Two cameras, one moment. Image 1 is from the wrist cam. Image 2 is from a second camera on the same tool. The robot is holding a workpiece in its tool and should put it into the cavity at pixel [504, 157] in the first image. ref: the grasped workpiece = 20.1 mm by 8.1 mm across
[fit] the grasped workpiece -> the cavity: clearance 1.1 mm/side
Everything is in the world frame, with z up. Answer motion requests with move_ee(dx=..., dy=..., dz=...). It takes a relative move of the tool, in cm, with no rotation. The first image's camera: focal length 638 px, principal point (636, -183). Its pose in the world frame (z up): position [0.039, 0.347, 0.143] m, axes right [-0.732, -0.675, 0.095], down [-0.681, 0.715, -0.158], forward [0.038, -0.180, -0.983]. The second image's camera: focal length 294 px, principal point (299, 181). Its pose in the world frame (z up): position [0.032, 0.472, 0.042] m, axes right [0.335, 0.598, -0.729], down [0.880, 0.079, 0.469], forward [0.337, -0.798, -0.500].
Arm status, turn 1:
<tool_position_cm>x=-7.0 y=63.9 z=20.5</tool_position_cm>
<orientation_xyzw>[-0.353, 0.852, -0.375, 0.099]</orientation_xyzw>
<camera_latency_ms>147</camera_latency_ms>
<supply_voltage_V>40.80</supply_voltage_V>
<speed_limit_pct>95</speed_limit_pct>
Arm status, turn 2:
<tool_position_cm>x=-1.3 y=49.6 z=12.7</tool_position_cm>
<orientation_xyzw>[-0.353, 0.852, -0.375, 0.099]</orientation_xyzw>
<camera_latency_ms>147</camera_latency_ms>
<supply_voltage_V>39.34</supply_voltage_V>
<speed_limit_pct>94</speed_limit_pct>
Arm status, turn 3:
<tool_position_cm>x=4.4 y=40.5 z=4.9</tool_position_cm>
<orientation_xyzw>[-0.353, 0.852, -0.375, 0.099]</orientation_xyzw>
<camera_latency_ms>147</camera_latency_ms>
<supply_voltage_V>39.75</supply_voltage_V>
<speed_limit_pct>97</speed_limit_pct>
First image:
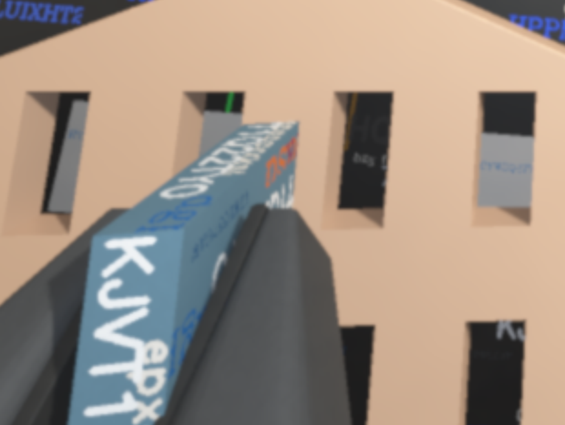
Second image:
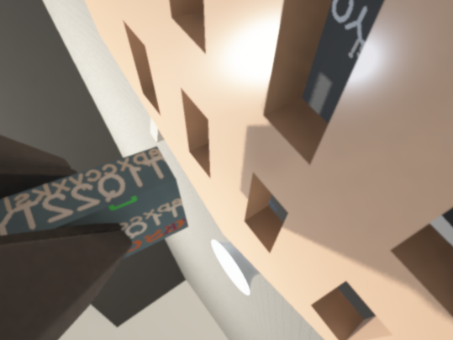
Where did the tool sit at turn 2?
x=-1.3 y=49.6 z=12.7
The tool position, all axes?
x=4.4 y=40.5 z=4.9
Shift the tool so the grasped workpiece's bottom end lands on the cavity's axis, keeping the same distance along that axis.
move_ee(dx=-2.6, dy=-2.4, dz=0.0)
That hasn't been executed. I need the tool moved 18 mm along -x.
move_ee(dx=-1.8, dy=0.0, dz=0.0)
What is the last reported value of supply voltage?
39.75 V
